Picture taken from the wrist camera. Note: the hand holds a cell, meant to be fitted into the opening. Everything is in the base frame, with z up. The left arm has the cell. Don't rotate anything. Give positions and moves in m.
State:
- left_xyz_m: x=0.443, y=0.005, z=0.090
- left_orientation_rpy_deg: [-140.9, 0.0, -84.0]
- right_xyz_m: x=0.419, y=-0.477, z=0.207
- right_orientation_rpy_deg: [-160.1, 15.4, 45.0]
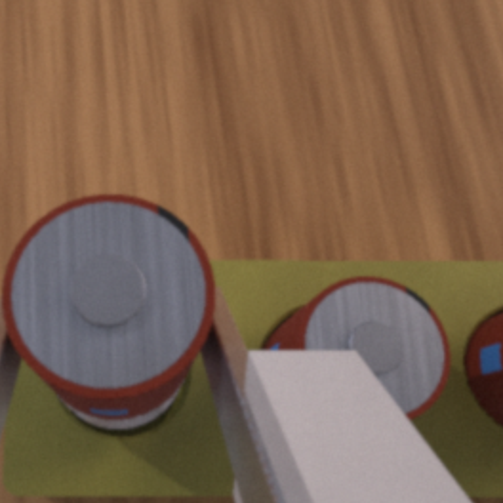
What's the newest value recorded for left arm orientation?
[-140.9, 0.0, -84.0]

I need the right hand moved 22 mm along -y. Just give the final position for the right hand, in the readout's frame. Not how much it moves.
x=0.419, y=-0.499, z=0.207
